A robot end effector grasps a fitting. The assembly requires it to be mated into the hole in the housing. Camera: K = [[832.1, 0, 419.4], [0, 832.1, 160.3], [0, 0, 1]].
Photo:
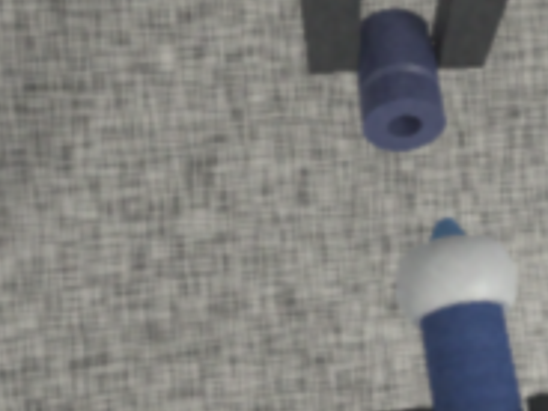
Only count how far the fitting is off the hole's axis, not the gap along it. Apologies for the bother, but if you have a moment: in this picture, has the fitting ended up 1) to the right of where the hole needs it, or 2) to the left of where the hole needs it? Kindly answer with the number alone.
1
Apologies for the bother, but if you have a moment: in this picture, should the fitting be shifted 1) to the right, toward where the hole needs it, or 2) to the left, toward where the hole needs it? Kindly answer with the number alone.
2
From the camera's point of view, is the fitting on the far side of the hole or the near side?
The near side
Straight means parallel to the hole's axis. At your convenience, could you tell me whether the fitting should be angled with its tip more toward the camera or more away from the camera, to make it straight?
Away
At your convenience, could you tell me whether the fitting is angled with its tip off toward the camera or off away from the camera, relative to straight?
Toward
